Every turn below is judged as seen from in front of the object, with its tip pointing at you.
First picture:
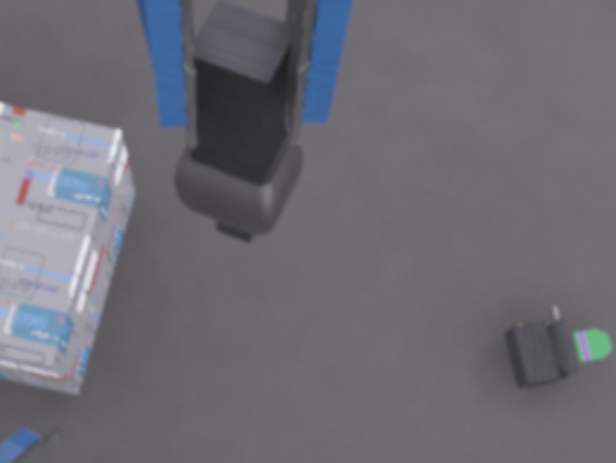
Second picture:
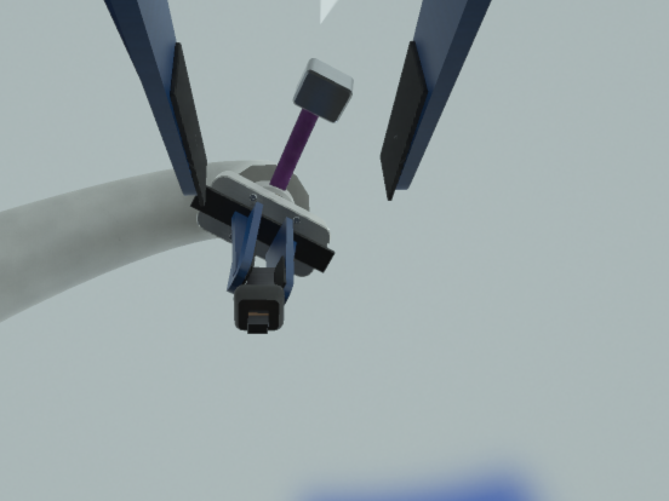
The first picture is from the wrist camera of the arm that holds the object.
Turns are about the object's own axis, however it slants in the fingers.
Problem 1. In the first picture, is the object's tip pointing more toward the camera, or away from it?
away
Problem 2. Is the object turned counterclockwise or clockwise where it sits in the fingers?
counterclockwise
